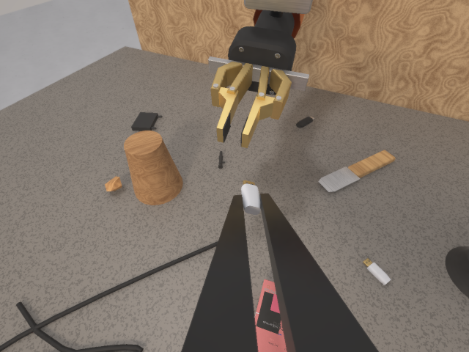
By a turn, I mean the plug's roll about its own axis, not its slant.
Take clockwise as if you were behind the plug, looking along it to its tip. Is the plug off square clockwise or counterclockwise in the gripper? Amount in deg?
clockwise, 19 degrees

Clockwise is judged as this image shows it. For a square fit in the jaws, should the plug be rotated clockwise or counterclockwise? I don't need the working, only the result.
counterclockwise

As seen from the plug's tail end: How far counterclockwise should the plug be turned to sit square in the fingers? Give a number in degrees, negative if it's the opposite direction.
19

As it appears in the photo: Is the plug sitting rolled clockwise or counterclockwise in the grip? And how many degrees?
clockwise, 19 degrees
